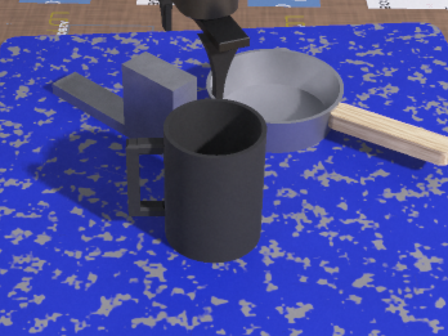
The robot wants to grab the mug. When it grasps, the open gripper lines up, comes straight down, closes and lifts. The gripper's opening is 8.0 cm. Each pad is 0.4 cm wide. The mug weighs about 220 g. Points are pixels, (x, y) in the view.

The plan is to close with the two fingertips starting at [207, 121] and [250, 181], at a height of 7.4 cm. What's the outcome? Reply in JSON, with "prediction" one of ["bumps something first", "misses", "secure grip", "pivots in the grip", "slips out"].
{"prediction": "secure grip"}
